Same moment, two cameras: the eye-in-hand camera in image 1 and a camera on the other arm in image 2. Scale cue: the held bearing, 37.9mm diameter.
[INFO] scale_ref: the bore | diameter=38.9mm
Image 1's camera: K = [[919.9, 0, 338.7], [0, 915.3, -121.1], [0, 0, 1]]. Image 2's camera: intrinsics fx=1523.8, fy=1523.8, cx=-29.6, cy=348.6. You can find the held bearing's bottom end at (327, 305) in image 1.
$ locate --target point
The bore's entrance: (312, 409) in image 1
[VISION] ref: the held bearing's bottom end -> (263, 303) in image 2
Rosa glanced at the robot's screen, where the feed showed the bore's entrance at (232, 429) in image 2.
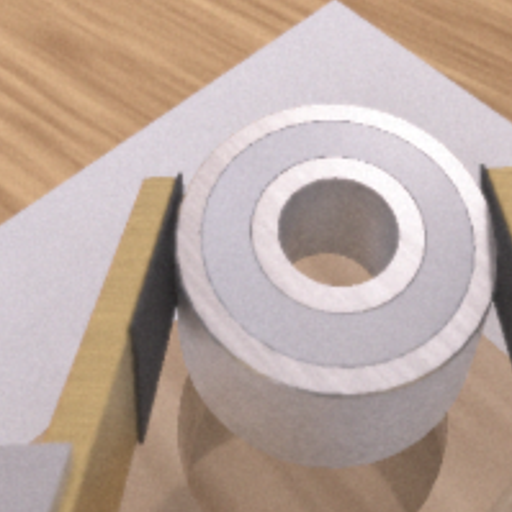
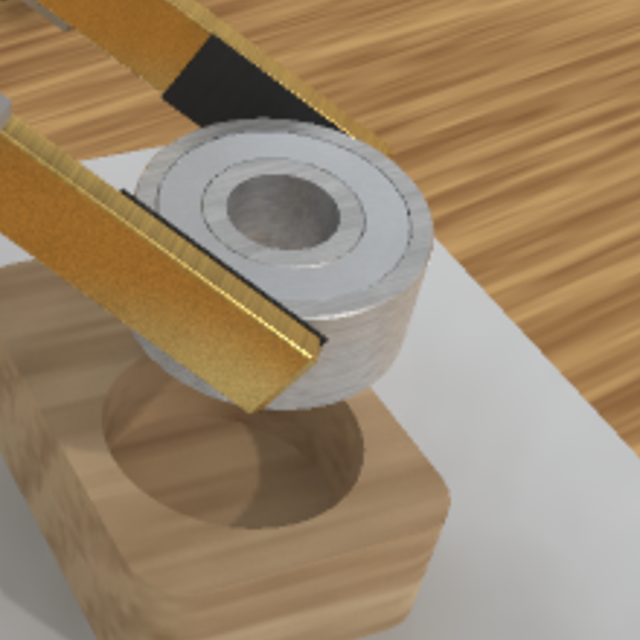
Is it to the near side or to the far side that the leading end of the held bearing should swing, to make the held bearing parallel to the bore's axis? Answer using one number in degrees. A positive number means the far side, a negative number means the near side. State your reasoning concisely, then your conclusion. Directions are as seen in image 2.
If it were straight, the held bearing would be seen about 51° from end-on
It's seen about 46° from end-on
Its tail end leans 51 - 46 = 5° to the near side, so its leading end points to the far side
So: -5
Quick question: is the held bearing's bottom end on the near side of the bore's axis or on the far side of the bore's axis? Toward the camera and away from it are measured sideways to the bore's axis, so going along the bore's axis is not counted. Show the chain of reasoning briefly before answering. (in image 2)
Image 2: leading end at (263, 303), bore at (232, 429)
Image 1: leading end at (327, 305), bore at (312, 409)
Let g be the gap along the axis, d the offset away from image 2's camera, and s the offset to the right in image 2
s ≈ 0.3 mm
In image 2 it looks 17.5 mm out along the axis: 0.72 g + 0.69 d = 17.5
In image 1 it looks 2.7 mm across the axis (right is positive): -1.0 d - 0.05 s = 2.7
Solving: g = 26.9 mm, d = -2.7 mm
So: near side
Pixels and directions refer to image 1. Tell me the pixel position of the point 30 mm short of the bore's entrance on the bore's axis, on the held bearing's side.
(306, 297)
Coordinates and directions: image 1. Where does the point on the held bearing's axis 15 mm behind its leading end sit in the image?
(337, 237)
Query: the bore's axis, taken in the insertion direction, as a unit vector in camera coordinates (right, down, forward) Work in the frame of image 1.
[0.01, 0.81, 0.59]
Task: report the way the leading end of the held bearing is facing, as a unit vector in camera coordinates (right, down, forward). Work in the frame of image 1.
[-0.08, 0.81, 0.58]
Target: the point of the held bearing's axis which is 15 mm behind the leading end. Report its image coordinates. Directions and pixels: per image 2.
(280, 221)
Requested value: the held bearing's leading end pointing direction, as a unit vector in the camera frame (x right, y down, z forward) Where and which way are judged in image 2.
[-0.01, 0.68, 0.74]
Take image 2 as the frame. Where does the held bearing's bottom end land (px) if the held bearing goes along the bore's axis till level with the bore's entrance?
(231, 442)
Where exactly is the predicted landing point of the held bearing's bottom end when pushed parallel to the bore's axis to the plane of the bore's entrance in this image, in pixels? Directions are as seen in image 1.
(331, 404)
